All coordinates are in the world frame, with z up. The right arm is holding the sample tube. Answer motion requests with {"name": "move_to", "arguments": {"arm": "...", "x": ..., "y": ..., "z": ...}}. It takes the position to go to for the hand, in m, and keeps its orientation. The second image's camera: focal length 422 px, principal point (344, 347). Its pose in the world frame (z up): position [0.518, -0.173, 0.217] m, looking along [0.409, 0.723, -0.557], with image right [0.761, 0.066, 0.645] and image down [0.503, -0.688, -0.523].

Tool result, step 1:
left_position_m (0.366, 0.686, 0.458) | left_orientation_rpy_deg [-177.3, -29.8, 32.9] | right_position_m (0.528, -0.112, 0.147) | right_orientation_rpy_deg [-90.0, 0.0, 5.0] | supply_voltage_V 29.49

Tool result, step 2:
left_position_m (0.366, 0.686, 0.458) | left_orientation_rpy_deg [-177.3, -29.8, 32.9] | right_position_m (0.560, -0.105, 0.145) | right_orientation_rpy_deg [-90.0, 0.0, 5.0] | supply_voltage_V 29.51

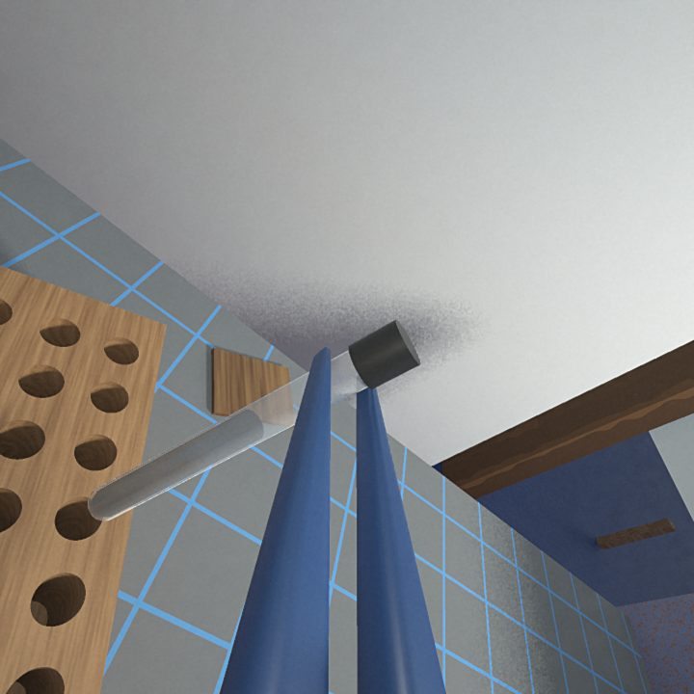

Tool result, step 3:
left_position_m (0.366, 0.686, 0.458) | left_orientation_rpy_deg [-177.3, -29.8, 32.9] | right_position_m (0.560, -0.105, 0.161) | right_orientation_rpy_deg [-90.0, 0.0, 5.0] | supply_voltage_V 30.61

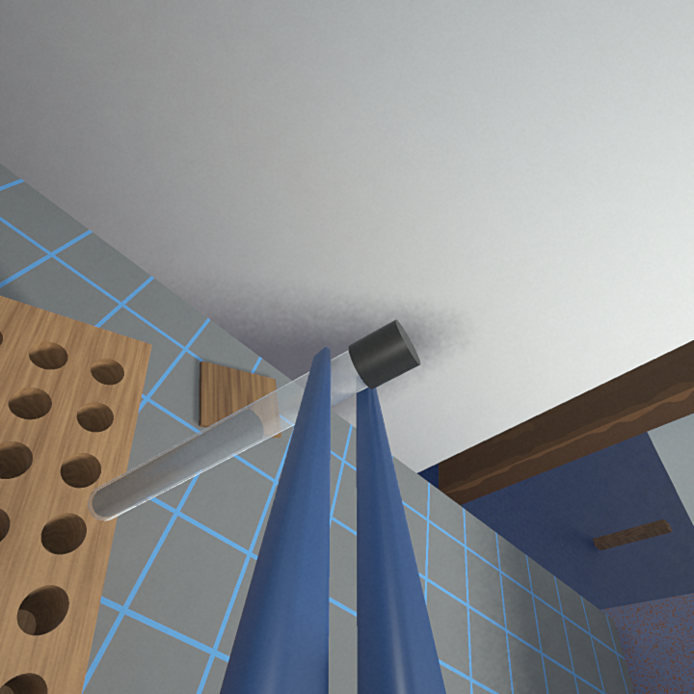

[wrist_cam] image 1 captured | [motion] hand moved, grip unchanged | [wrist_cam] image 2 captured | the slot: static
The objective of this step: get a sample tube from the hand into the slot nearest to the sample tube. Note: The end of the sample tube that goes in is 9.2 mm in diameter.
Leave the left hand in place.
{"name": "move_to", "arguments": {"arm": "left", "x": 0.366, "y": 0.686, "z": 0.458}}
